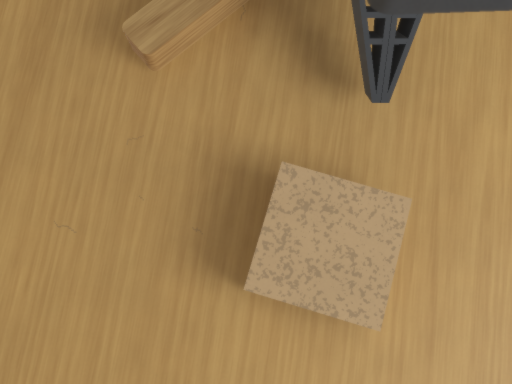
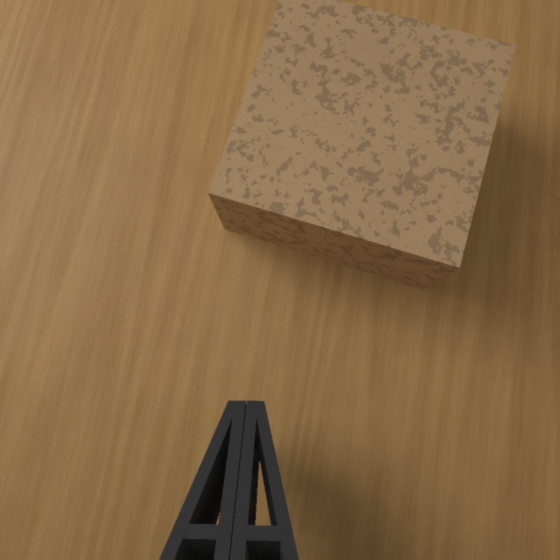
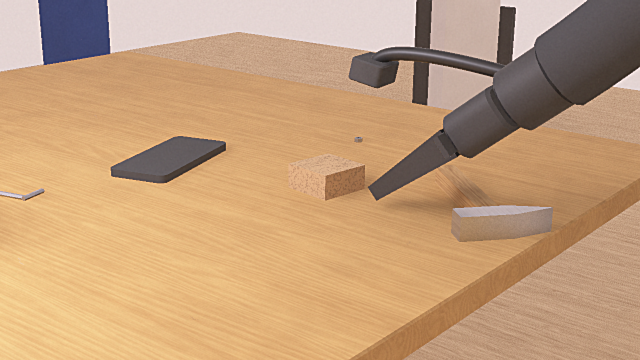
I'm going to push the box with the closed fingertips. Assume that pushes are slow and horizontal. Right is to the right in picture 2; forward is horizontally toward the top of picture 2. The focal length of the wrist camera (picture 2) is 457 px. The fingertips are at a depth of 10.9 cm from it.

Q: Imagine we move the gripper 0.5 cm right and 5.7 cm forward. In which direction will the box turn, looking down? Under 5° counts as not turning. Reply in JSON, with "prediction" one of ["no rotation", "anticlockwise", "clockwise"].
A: {"prediction": "clockwise"}
